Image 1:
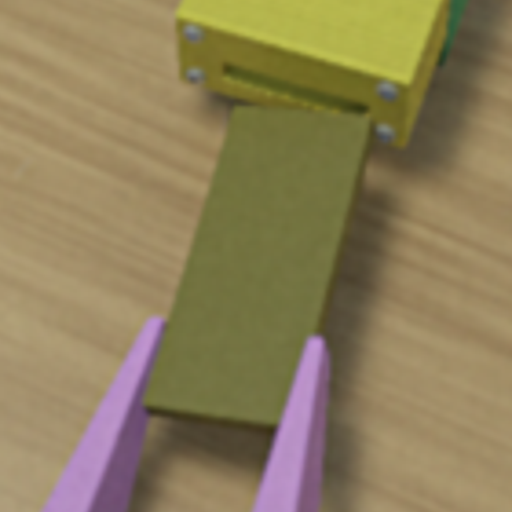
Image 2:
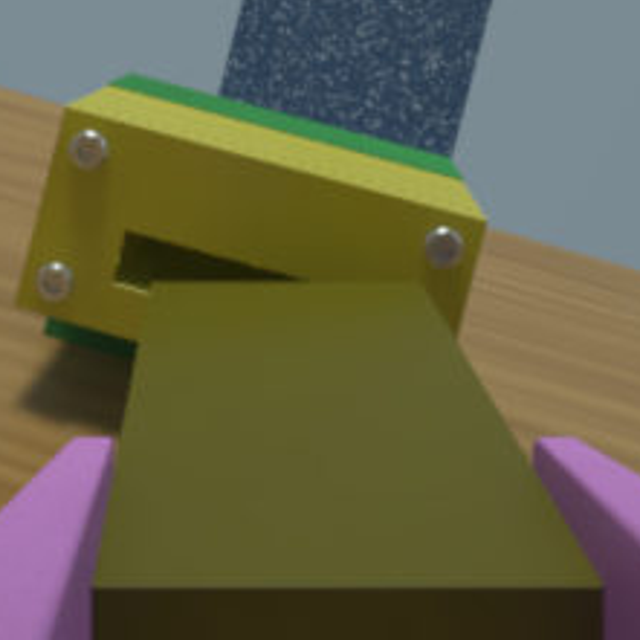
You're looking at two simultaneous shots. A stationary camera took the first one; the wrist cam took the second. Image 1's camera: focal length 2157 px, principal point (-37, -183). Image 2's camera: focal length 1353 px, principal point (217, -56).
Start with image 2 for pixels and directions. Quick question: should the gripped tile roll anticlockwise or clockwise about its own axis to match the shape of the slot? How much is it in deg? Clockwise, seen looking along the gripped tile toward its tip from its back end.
Clockwise, 14 degrees

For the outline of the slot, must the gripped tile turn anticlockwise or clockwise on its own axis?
Clockwise

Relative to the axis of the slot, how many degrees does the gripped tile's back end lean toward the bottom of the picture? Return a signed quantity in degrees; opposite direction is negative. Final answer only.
1
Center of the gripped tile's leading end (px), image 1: (304, 116)
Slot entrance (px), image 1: (295, 92)
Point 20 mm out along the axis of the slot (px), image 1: (272, 149)
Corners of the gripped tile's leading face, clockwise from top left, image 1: (234, 104), (372, 115), (377, 128), (240, 117)
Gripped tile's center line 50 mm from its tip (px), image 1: (260, 270)
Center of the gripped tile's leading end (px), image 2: (286, 303)
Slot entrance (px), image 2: (250, 293)
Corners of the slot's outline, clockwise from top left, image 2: (126, 230), (391, 305), (377, 357), (112, 282)
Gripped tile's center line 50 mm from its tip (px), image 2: (309, 422)
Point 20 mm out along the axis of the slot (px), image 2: (242, 327)
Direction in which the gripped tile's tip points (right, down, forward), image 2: [0.00, 0.00, 1.00]
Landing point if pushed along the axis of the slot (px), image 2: (287, 290)
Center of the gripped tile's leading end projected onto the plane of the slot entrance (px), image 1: (313, 93)

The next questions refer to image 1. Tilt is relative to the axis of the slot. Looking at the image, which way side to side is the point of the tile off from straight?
Left

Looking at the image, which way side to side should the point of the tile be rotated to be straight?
Right
